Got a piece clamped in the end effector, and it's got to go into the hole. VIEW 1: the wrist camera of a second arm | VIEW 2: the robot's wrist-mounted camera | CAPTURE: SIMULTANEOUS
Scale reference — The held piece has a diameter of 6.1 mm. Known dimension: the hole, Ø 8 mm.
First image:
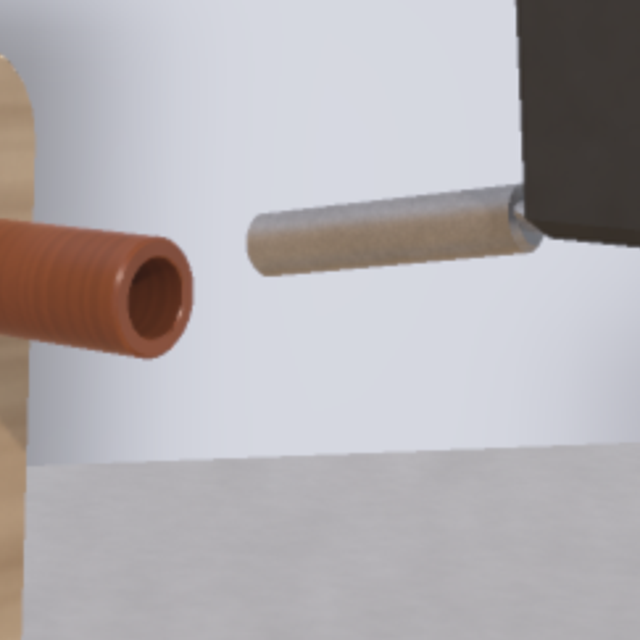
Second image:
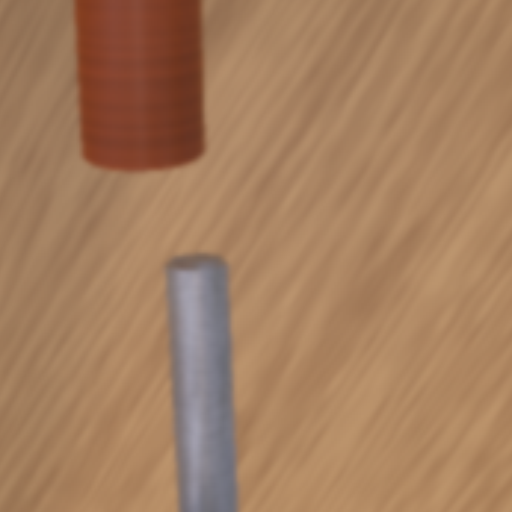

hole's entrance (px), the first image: (156, 298)
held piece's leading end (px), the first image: (261, 245)
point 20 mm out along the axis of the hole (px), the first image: (323, 321)
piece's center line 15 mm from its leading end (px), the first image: (392, 231)
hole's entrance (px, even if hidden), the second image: (143, 155)
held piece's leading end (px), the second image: (196, 258)
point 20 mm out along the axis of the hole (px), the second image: (150, 343)
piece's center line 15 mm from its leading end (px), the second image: (203, 408)
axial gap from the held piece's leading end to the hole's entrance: 8.7 mm
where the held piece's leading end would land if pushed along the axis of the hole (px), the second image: (194, 170)
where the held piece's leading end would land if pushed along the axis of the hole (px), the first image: (191, 237)

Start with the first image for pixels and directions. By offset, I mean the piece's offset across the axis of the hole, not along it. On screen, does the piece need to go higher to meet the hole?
No

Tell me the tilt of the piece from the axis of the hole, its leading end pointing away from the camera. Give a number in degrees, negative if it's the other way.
0

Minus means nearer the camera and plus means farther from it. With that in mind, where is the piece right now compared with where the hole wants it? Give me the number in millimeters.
+4.0 mm

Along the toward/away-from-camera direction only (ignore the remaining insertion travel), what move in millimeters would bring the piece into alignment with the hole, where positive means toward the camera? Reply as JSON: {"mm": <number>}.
{"mm": 4.0}

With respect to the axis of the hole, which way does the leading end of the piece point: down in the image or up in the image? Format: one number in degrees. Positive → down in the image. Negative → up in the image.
+10

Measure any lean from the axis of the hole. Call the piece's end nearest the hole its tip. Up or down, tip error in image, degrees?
Down 10°

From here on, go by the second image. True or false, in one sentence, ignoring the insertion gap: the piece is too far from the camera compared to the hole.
False, it is not too far from the camera.

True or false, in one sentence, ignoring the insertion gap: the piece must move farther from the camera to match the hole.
True, it must move farther from the camera.
